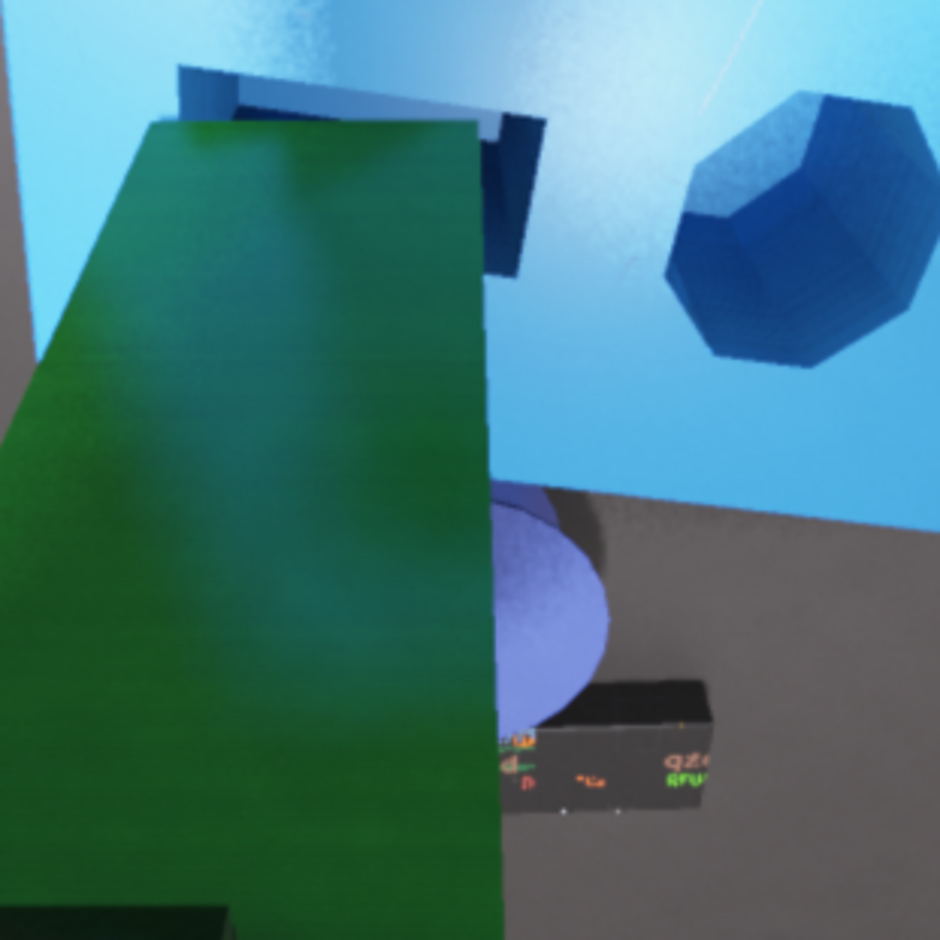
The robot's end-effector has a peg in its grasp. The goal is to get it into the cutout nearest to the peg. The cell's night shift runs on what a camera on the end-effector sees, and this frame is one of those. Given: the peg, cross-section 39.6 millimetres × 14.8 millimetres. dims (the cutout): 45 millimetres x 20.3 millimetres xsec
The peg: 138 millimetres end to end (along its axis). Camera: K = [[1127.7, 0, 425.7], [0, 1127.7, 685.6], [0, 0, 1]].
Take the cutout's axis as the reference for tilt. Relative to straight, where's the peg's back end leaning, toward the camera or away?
It's leaning away from the camera.
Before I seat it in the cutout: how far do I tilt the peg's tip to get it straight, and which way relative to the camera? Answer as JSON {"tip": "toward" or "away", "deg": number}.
{"tip": "away", "deg": 6}
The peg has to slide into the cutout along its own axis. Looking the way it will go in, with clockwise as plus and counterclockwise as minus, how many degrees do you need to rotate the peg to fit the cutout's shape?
+8°
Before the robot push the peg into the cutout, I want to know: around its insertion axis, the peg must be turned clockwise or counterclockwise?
Clockwise
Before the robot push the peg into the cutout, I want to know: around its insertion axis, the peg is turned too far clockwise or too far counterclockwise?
Too far counterclockwise
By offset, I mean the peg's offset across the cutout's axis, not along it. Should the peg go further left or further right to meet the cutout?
right
